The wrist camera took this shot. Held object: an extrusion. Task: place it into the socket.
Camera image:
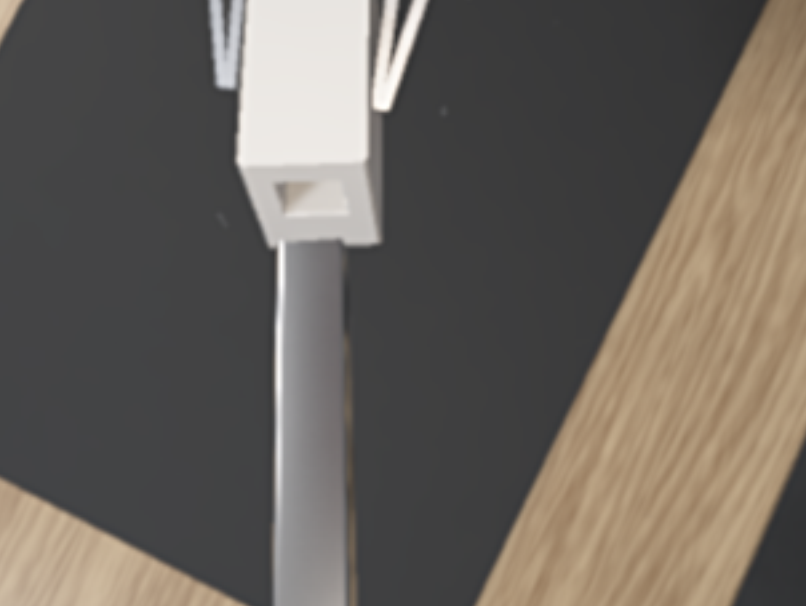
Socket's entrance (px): (312,198)
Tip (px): (314,257)
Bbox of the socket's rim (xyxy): [275, 181, 347, 215]
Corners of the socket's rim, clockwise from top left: (275,183), (340,181), (347,213), (285,215)
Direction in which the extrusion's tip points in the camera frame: [-0.03, -0.89, 0.45]
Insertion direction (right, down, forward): [0.00, -0.93, 0.37]
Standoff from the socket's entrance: 17 mm
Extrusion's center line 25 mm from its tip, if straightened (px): (310,410)
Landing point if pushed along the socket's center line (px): (317,162)
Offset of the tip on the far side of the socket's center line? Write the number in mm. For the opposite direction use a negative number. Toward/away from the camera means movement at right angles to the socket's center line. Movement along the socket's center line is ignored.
-12
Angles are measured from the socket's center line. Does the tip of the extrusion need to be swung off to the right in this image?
Yes.
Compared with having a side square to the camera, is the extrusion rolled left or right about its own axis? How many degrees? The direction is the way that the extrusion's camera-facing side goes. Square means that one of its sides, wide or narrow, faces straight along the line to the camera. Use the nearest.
8 degrees left
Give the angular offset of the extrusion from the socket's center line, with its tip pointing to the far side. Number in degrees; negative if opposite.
+5
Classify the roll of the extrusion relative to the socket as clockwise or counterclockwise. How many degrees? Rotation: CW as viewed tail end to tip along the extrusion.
0 degrees
